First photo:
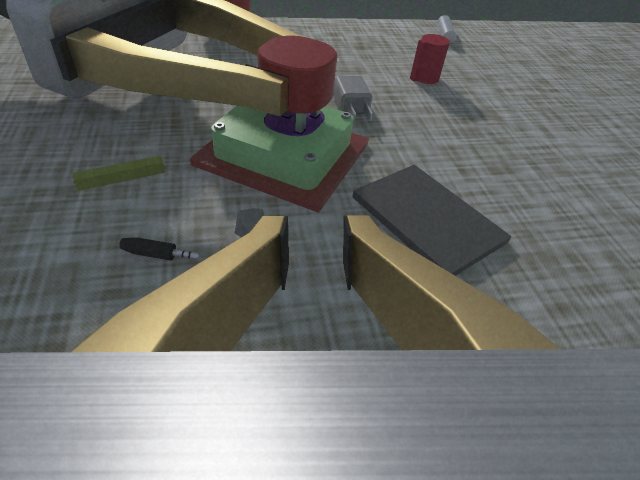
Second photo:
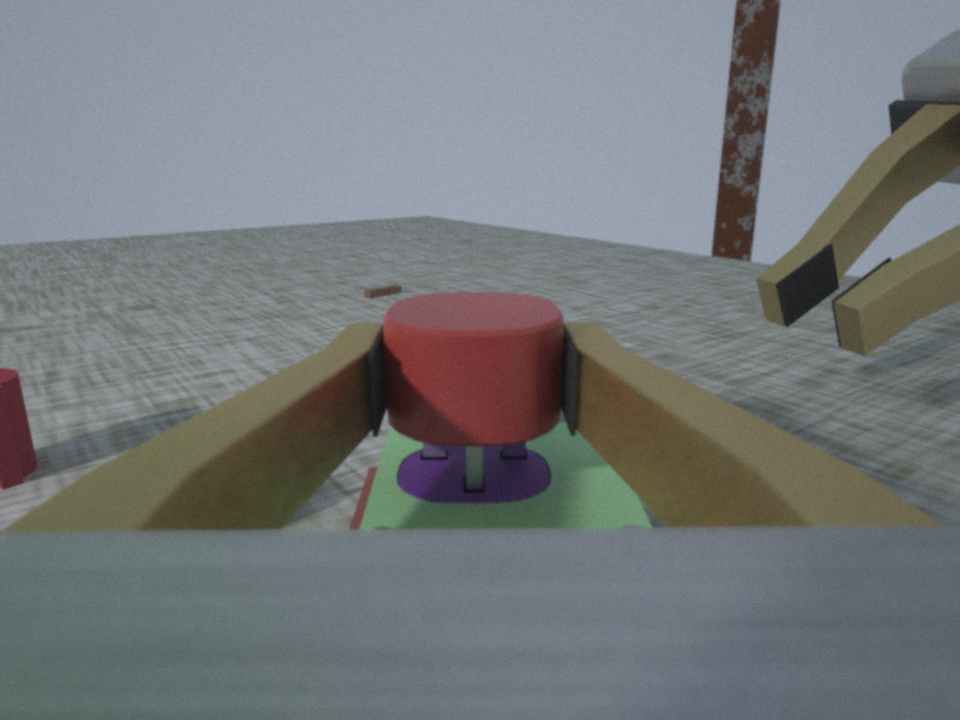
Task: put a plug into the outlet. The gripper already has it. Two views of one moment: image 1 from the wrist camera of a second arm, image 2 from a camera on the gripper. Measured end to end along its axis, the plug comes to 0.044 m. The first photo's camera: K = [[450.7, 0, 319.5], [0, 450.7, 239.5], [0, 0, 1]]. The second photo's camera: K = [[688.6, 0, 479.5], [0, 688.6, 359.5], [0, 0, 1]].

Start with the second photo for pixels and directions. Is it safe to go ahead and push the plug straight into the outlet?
Yes. It's lined up and straight, so guide it straight in.
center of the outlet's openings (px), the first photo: x=294, y=118
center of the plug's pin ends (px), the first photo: x=294, y=118
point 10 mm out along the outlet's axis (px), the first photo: x=295, y=104
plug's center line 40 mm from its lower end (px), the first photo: x=297, y=57
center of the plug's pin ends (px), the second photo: x=474, y=469
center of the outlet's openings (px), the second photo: x=474, y=470
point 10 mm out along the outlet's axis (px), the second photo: x=473, y=436
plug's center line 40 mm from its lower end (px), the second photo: x=473, y=323
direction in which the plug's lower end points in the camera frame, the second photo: [0.00, 0.96, 0.30]
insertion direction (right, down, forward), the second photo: [0.00, 0.96, 0.30]
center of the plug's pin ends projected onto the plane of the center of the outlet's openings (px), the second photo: x=474, y=470
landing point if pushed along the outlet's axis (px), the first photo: x=294, y=118
